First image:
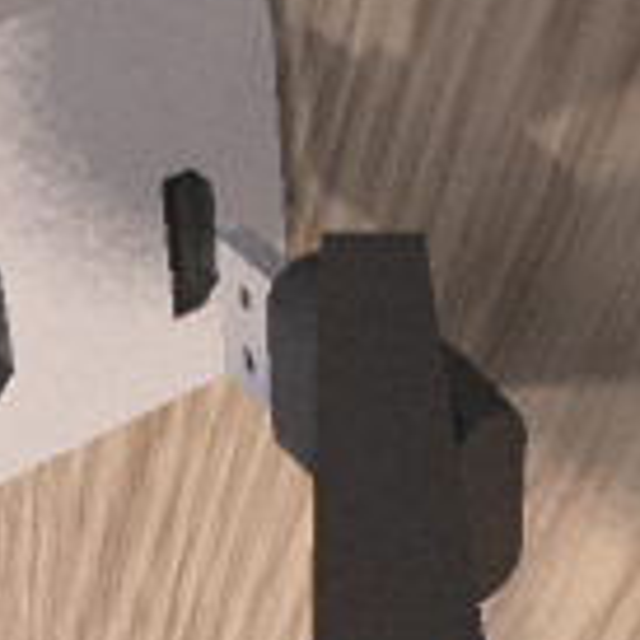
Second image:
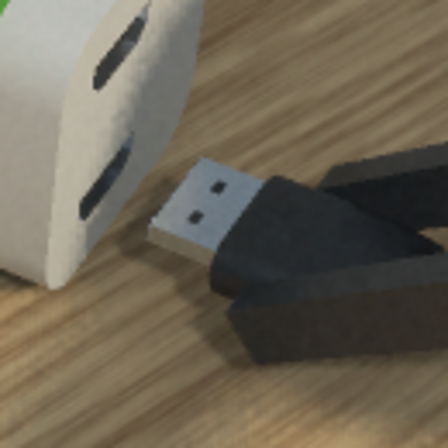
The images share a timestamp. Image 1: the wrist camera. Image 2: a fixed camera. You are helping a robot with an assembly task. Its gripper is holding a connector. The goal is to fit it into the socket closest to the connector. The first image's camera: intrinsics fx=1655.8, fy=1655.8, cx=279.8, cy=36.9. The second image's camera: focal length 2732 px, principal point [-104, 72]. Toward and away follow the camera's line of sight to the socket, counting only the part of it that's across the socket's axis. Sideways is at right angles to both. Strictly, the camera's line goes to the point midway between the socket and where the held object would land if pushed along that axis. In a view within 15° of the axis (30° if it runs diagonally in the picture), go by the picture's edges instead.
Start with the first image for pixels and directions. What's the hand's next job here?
Tilt the connector's rear end 2 degrees up in the image, pivoting on its tip. Move the connector 1.0 mm up in the image. Then guide it straight in.
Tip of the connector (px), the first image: [241, 294]
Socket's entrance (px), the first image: [192, 241]
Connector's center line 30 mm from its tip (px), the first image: [476, 501]
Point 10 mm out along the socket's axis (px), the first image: [257, 292]
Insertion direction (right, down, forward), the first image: [-0.58, -0.33, 0.74]
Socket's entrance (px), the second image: [105, 181]
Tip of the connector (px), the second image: [173, 203]
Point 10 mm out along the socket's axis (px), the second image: [180, 211]
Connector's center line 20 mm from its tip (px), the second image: [327, 265]
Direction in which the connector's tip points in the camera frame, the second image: [-0.86, -0.34, 0.39]
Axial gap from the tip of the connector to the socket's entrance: 9.0 mm
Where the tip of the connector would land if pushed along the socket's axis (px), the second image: [105, 176]
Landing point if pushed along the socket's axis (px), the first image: [183, 248]

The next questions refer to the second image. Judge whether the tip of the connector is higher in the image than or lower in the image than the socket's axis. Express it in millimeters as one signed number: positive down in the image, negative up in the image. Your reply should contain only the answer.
-0.5
